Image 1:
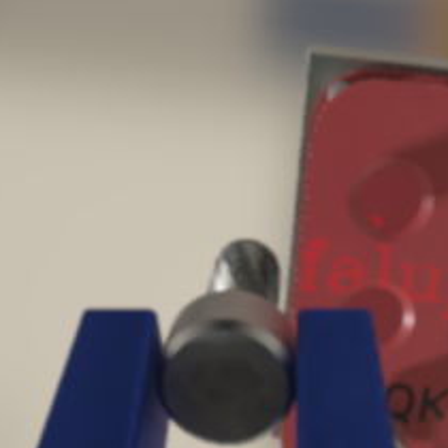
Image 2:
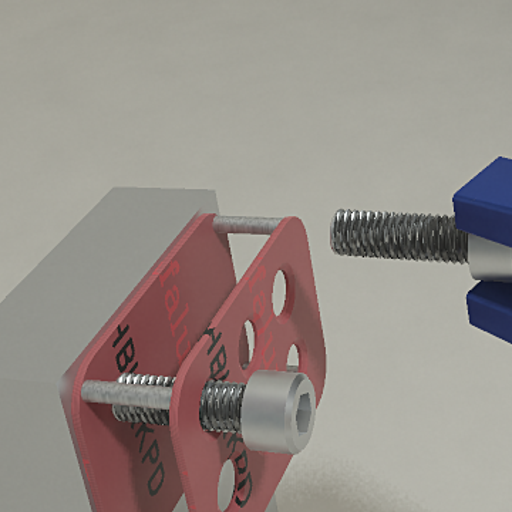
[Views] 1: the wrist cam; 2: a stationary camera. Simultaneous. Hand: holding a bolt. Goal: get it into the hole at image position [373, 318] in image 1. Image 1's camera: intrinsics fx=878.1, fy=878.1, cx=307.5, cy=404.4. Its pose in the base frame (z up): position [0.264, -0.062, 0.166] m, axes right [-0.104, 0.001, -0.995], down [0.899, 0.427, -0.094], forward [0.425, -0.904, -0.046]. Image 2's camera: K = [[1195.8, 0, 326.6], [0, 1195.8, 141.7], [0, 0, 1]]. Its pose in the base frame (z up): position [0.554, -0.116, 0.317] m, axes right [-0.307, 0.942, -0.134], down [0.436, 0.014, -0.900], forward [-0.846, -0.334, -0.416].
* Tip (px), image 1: (248, 269)
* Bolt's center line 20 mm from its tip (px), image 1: (240, 310)
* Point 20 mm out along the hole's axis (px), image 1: (381, 354)
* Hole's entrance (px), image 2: (251, 345)
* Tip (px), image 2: (337, 231)
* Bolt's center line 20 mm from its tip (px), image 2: (413, 236)
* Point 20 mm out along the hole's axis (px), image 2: (325, 351)
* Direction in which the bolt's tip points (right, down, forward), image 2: [-0.93, -0.03, 0.36]
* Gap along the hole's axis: 22.2 mm
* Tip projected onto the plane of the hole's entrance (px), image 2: (255, 228)
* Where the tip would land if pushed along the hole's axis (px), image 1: (254, 237)
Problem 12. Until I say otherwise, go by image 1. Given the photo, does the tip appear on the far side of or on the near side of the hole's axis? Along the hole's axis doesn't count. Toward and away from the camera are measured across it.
Near side
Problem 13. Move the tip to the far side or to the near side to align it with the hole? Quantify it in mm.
17.9 mm to the far side
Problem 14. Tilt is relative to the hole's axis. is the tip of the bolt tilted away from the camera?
no
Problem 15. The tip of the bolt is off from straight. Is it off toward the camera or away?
toward
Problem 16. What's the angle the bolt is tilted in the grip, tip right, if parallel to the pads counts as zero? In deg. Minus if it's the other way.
0
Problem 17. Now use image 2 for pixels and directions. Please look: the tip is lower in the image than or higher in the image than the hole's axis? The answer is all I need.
Higher
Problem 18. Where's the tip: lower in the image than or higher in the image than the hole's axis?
Higher
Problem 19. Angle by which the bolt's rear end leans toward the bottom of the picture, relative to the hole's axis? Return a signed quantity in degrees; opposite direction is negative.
+1
